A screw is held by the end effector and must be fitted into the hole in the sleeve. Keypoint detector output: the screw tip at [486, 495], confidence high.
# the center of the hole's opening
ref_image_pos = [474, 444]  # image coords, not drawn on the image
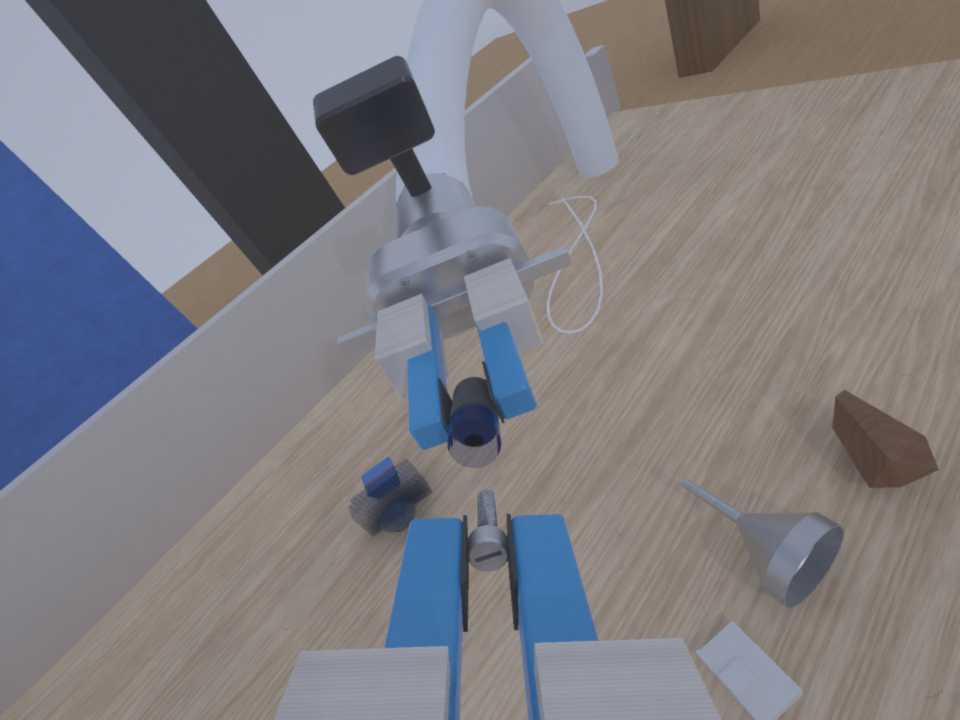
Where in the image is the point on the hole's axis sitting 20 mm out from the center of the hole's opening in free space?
[474, 476]
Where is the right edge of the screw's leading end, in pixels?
[495, 495]
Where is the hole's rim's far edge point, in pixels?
[474, 452]
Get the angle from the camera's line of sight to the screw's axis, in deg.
35
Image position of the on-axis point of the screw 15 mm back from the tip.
[487, 532]
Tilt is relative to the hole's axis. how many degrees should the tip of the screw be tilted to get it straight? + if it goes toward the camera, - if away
-2°
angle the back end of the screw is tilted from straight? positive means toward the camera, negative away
-2°
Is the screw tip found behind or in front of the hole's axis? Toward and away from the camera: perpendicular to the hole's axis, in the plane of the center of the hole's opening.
behind
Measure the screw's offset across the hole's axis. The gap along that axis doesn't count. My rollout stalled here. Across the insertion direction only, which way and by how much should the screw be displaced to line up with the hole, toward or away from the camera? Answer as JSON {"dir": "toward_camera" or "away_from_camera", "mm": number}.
{"dir": "toward_camera", "mm": 2.4}
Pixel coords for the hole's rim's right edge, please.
[483, 444]
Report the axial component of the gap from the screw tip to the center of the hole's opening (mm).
25.9
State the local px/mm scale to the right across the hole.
3.1
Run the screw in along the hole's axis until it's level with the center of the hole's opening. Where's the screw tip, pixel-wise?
[484, 450]
